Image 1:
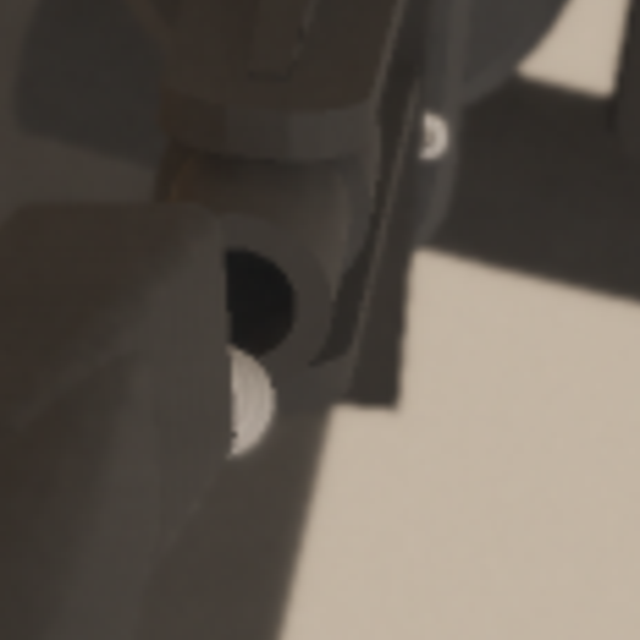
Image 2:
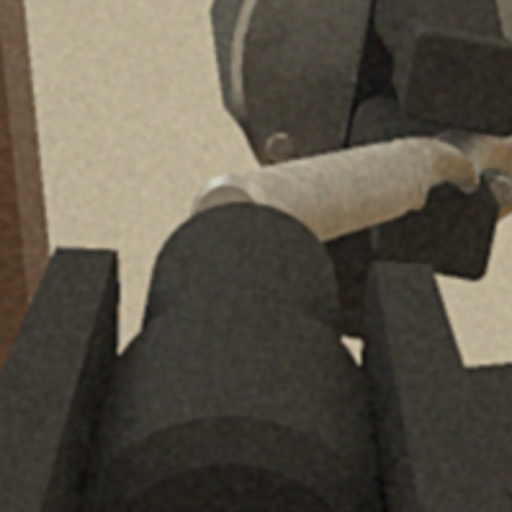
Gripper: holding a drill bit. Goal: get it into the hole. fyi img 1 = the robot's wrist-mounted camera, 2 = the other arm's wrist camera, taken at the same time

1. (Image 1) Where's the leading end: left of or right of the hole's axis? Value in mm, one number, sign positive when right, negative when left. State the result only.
+0.6
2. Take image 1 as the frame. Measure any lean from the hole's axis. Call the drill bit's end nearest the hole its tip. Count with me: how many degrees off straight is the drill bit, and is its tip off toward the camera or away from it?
22.2 degrees, away from the camera.
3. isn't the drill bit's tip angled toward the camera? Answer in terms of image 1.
no
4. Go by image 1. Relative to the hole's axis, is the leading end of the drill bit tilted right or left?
Right
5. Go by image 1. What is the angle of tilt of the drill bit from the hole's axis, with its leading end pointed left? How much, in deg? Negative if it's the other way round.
-12.3
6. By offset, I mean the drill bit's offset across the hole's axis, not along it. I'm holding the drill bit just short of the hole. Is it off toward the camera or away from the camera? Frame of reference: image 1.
It's off away from the camera.
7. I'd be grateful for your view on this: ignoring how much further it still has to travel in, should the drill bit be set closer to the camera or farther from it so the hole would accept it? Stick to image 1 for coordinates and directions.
closer
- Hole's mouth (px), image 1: (235, 305)
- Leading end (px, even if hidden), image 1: (218, 402)
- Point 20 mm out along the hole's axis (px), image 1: (209, 404)
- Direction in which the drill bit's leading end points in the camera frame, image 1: [-0.02, 0.07, 1.00]
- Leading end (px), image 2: (228, 221)
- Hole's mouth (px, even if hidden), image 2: (243, 291)
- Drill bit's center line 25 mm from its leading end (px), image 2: (339, 192)
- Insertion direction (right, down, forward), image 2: [0.05, 0.30, -0.95]
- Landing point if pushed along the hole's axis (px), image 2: (223, 286)
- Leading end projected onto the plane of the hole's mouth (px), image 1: (238, 324)
